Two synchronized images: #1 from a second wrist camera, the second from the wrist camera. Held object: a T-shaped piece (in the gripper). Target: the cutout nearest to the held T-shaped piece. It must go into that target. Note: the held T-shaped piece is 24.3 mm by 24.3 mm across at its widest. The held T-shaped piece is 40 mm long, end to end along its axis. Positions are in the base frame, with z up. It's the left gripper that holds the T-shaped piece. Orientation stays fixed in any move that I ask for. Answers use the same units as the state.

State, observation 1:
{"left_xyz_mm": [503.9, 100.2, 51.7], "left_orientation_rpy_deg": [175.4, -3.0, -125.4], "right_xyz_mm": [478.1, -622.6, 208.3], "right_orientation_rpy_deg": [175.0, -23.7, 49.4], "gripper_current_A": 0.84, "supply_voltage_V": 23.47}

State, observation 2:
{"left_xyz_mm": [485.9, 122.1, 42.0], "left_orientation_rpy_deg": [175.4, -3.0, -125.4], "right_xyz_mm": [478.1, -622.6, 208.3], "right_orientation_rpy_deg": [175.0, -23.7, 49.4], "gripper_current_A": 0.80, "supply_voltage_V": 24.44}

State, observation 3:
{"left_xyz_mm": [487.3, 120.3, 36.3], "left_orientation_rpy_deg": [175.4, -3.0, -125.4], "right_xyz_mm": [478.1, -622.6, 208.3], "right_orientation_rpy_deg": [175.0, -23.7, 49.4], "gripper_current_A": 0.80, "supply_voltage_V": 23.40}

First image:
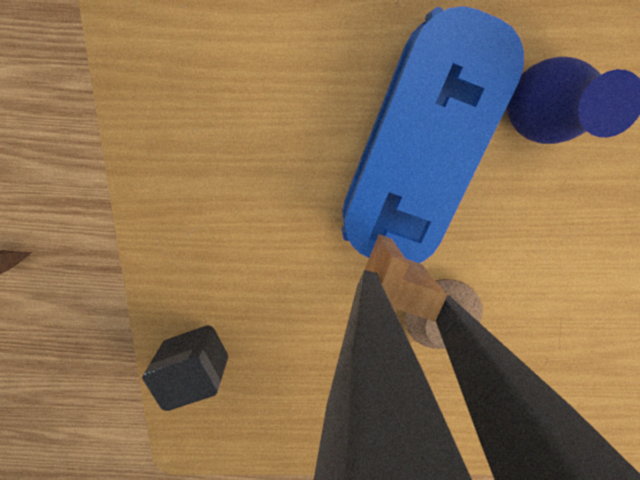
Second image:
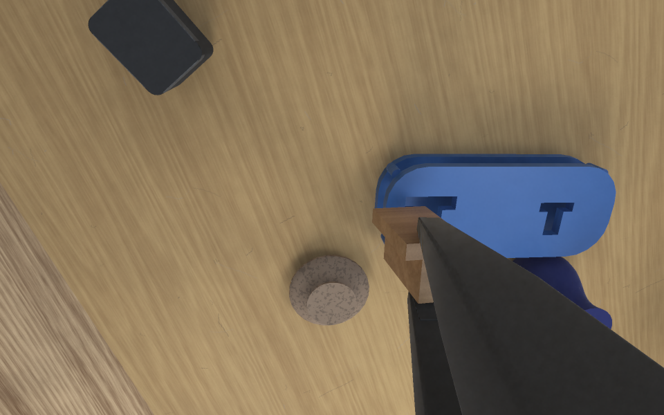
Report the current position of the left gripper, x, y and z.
[487.3, 120.3, 36.3]

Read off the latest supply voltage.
23.40 V
